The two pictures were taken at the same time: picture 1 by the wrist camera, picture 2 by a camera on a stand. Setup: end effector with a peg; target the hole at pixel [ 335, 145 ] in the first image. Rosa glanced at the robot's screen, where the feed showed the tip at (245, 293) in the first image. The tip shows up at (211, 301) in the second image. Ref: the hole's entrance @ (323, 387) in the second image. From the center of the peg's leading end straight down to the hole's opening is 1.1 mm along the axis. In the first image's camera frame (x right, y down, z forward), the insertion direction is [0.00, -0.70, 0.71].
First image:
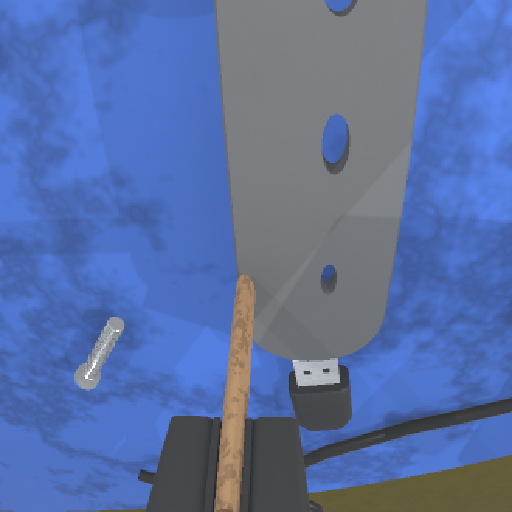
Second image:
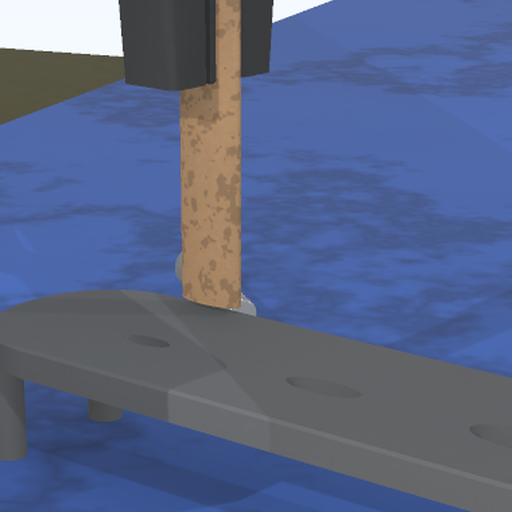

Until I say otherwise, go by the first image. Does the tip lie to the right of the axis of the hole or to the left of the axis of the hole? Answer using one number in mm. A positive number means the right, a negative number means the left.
-16
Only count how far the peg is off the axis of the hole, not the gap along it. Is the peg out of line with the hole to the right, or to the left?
left
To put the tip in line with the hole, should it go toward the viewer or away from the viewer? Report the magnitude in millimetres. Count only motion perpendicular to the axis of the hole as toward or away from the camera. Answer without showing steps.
Toward, 31 mm
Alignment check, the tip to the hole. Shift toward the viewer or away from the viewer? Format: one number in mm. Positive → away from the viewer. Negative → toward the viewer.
-31
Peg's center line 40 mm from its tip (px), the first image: (230, 481)
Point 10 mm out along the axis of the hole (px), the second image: (324, 308)
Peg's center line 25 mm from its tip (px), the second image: (210, 120)
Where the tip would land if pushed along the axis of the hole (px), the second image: (211, 308)
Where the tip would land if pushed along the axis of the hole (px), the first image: (246, 290)
